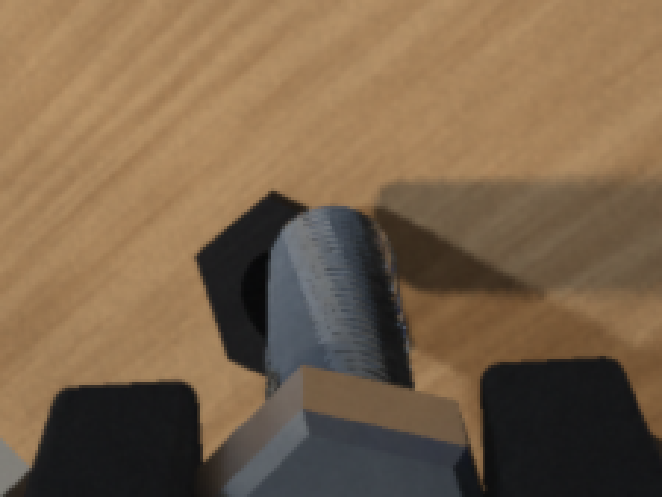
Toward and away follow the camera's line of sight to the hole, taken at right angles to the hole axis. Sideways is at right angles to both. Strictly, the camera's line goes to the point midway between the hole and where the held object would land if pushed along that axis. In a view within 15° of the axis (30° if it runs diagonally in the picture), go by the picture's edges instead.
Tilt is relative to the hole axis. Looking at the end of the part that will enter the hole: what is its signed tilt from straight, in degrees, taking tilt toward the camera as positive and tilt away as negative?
-27°

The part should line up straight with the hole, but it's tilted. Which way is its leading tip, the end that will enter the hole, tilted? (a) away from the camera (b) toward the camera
a

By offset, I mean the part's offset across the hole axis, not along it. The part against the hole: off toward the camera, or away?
toward the camera

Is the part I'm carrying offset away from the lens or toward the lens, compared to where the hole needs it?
It's offset toward the lens.

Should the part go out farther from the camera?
Yes

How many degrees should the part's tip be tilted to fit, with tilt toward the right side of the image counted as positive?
11°

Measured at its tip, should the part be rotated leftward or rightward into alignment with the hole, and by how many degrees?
Rightward, 11°
